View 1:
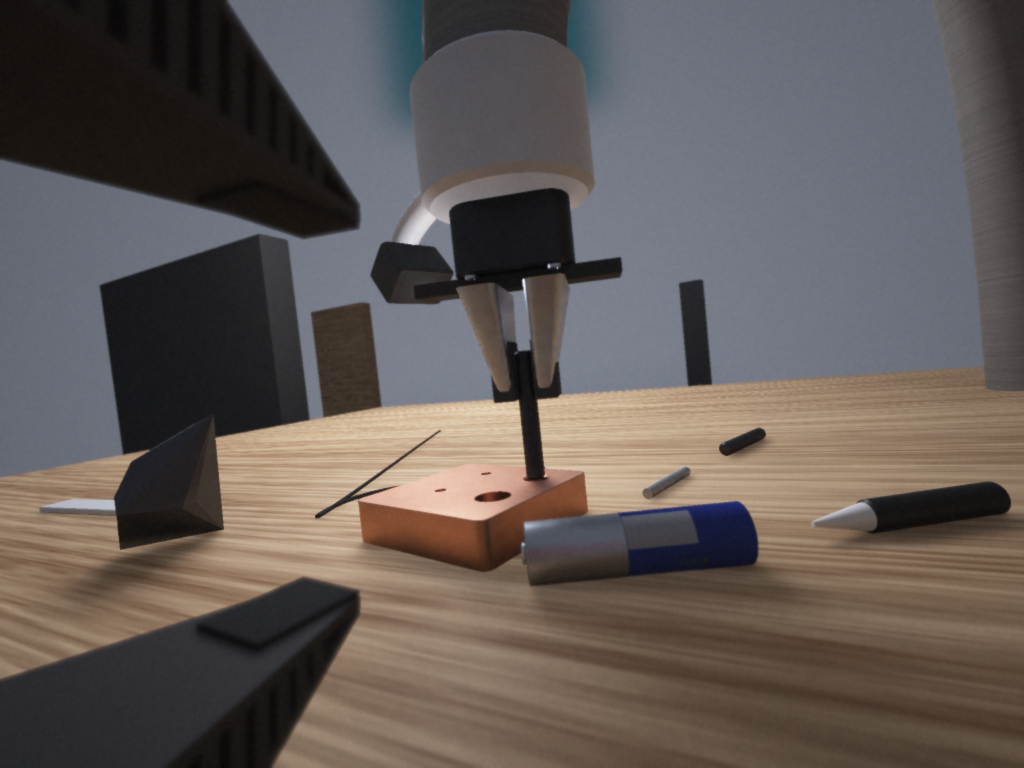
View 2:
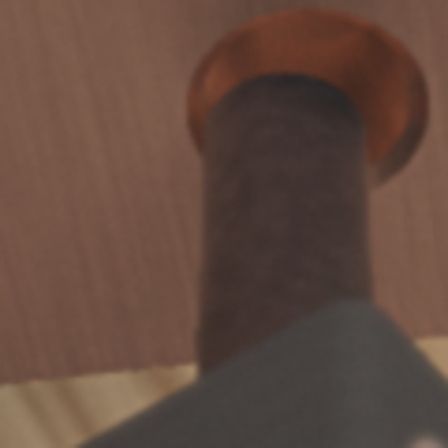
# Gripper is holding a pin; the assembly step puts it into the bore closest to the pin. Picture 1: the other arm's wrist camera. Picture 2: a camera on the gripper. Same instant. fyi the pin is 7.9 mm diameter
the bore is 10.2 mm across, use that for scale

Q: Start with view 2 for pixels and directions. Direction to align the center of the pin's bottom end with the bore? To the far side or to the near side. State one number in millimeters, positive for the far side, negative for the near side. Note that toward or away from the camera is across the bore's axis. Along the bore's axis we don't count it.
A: -0.7
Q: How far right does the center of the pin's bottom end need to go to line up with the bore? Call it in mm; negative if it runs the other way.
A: 1.2
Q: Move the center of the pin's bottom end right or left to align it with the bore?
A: Right
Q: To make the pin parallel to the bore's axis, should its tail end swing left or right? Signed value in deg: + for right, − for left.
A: 0
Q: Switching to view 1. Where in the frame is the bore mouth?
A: [536, 477]
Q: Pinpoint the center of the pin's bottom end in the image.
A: [536, 478]
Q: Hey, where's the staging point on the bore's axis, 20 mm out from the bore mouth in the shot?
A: [531, 430]
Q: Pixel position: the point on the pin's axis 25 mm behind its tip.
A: [530, 419]
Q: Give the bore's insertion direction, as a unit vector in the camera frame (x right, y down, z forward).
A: [0.10, 0.99, 0.04]
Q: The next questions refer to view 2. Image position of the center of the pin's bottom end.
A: [284, 126]
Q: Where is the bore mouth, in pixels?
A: [307, 111]
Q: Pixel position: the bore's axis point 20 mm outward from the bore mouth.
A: [315, 391]
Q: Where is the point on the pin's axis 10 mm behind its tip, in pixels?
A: [286, 256]
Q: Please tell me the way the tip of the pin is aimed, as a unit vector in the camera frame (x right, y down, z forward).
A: [0.01, -0.66, 0.75]
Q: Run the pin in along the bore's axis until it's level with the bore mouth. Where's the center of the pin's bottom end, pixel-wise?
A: [284, 124]
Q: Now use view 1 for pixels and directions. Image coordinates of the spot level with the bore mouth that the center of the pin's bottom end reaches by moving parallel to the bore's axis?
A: [536, 478]
